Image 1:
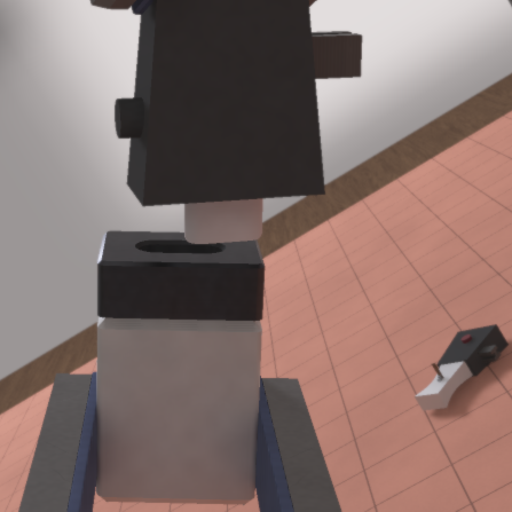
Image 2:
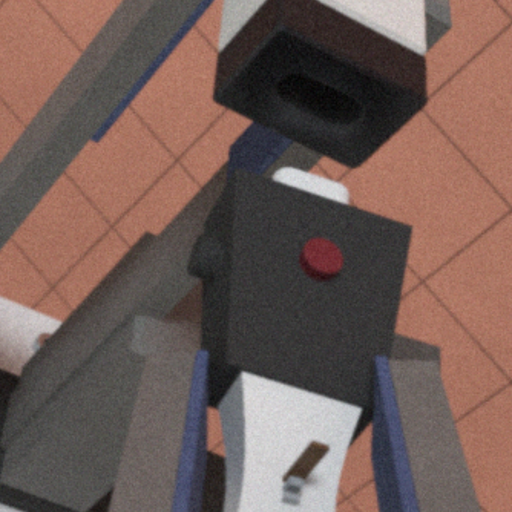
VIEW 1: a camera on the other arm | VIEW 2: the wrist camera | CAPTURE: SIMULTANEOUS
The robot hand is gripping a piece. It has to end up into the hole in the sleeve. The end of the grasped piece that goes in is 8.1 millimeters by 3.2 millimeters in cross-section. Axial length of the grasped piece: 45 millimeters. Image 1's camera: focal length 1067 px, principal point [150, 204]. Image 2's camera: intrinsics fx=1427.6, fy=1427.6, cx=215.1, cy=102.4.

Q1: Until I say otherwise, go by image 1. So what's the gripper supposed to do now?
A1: Twist the piece 12 deg clockwise, as seen from its back end. Shift the piece 4.5 mm left and 7.2 mm farther from the camera. Then push it straight in.
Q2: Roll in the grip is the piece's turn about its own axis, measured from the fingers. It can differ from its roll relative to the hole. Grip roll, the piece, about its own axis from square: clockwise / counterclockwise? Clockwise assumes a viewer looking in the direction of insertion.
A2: Clockwise
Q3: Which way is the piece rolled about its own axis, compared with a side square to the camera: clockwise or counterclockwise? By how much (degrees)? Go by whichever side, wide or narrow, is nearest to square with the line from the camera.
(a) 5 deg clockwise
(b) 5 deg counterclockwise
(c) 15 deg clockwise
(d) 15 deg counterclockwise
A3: d
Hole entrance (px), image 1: [180, 246]
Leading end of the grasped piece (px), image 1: [223, 238]
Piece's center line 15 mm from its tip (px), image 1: [223, 92]
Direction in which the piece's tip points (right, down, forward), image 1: [0.02, 0.97, 0.26]
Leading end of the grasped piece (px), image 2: [311, 184]
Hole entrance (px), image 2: [319, 103]
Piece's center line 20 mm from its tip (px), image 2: [294, 350]
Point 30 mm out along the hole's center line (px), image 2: [307, 361]
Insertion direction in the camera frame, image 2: [0.08, -0.71, 0.70]
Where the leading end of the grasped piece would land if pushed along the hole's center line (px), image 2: [312, 161]
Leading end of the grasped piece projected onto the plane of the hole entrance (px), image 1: [222, 267]
